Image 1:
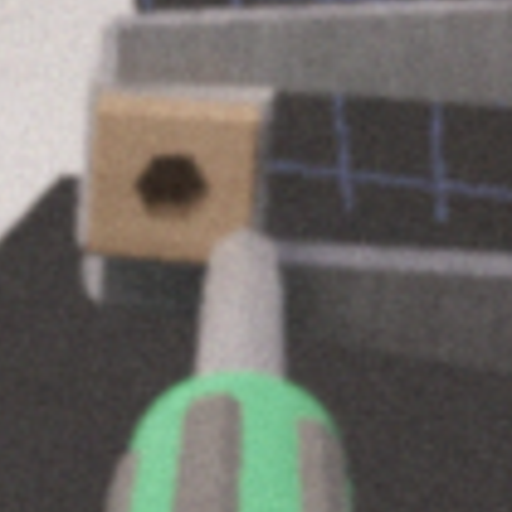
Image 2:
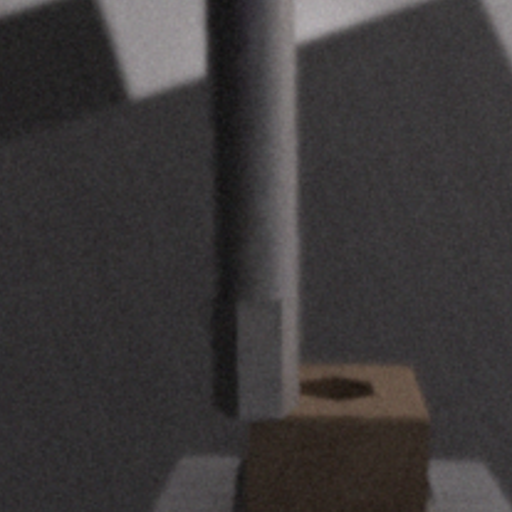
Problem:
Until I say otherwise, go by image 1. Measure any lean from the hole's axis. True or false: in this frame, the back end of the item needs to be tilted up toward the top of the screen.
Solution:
True

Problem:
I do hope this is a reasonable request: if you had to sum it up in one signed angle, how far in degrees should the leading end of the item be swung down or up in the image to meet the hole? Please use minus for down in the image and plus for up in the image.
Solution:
-2°

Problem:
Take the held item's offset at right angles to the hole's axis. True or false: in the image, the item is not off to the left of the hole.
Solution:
True

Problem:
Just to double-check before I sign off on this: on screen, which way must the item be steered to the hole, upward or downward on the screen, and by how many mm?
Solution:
Upward, 7.3 mm

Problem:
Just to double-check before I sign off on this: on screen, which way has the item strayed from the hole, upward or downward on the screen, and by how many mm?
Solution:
Downward, 7.3 mm

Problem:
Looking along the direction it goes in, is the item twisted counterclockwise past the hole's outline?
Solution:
No.
